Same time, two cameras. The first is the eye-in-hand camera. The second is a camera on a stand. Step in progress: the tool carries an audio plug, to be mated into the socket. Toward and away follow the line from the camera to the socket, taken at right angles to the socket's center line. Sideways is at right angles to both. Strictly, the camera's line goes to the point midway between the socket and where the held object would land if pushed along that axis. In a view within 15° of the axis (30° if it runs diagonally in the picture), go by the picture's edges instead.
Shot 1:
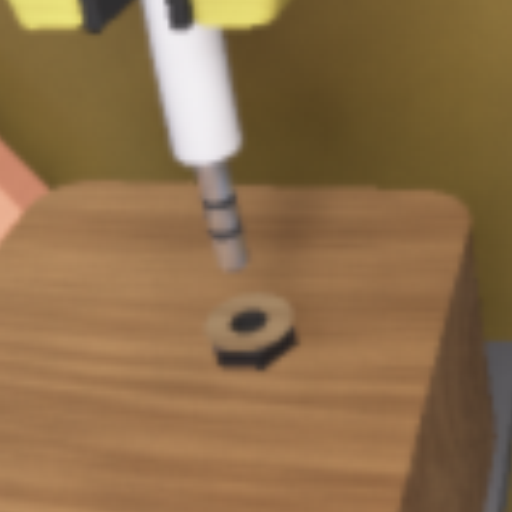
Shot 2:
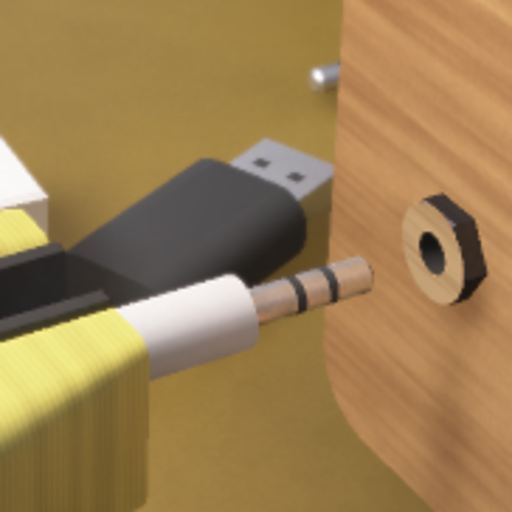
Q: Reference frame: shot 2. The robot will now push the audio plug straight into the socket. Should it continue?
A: Yes. It's lined up and straight, so push it straight in.
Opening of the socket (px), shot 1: (248, 321)
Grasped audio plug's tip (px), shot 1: (234, 265)
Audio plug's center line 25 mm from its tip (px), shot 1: (186, 40)
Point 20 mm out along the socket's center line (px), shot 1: (210, 157)
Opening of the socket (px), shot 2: (432, 253)
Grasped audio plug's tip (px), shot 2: (367, 273)
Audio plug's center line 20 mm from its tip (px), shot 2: (181, 329)
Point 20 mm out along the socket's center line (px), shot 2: (251, 308)
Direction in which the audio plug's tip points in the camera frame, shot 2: [0.90, -0.21, 0.39]
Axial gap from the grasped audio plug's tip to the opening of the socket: 7 mm
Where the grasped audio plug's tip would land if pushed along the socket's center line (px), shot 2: (432, 252)
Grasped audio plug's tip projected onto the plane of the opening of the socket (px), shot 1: (248, 322)
